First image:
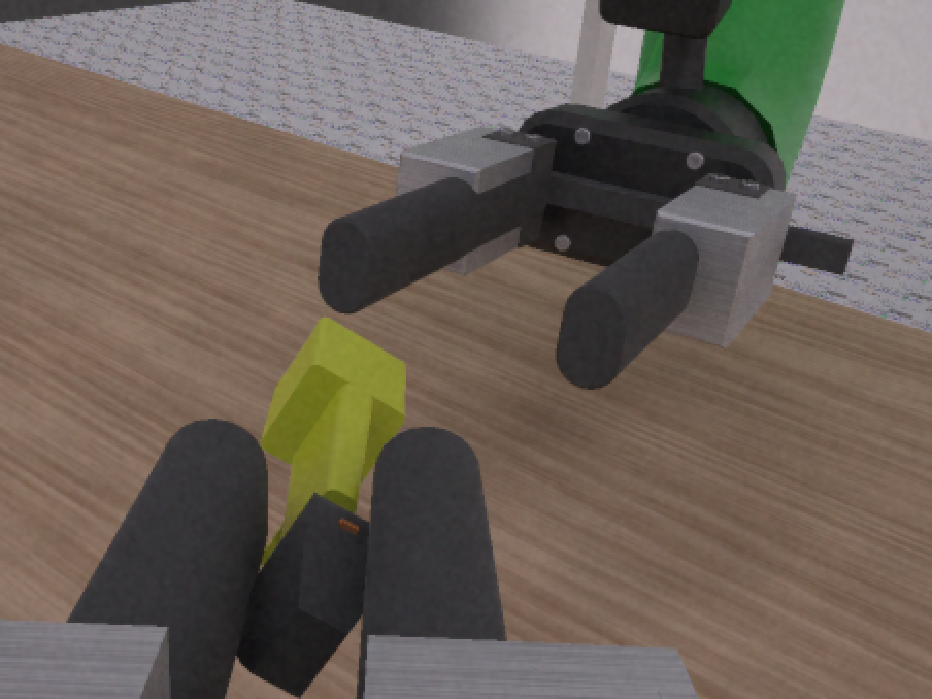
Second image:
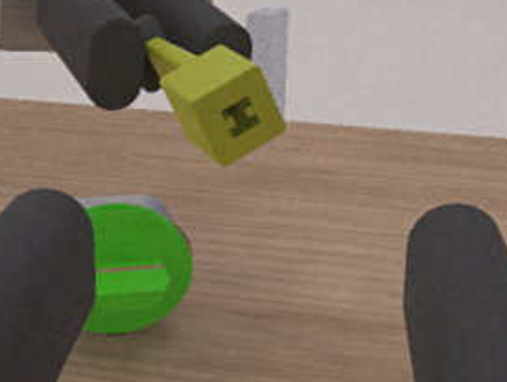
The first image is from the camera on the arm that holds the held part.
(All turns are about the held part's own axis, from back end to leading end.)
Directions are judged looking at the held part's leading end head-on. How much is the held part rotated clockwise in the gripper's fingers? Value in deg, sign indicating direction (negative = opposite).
-31
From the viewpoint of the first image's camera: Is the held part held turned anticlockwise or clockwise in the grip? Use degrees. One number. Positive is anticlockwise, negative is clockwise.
-31
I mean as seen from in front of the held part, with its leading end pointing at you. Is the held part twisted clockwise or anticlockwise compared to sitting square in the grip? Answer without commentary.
anticlockwise
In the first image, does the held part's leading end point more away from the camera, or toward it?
away
